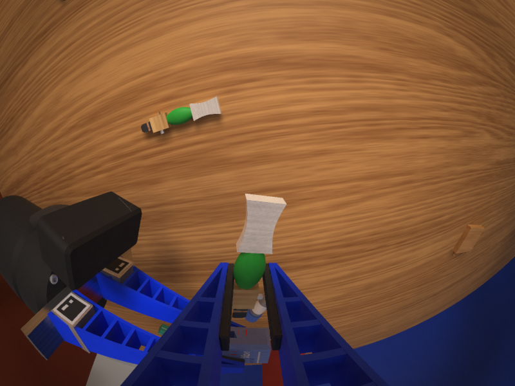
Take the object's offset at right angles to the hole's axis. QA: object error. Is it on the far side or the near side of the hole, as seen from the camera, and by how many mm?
Far side, 1 mm
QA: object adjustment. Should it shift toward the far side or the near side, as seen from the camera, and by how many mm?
Near side, 1 mm
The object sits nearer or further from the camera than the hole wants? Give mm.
Further, 1 mm.
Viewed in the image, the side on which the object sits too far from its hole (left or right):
Right
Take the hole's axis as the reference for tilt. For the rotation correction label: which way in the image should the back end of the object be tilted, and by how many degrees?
Left, 6°
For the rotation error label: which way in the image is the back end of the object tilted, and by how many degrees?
Right, 6°
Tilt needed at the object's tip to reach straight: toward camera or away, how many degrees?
Toward, 6°
